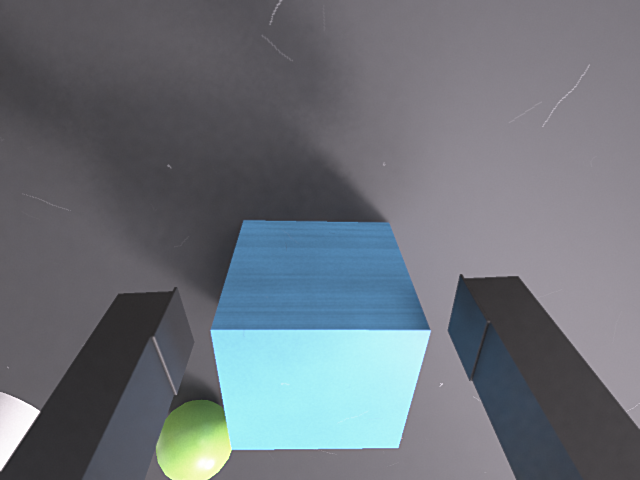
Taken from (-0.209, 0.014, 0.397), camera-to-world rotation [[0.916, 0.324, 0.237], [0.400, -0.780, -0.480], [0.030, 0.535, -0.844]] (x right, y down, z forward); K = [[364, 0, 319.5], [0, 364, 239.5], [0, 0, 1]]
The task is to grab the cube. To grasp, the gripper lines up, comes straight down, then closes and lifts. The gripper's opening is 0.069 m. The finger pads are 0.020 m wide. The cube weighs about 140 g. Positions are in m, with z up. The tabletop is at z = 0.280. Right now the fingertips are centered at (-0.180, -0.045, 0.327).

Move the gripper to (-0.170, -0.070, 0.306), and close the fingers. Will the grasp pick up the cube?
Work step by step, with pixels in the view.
Open fingertips: (217, 330) and (415, 321)
Their height above the table: 0.026 m
Way in: clear.
The fingers overlap it by 0.028 m from their tips.
Width at the pads: 0.054 m
Once gripped, the pads press on it head-on.
Weight: about 140 g
Center of mass: (316, 327), 0.001 m horizontally from the middle of where it's gripped
The pads can hold that.
Answer: Yes

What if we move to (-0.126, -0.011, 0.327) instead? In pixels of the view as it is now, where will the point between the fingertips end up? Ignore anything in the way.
(574, 274)

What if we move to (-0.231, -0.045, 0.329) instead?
(108, 251)
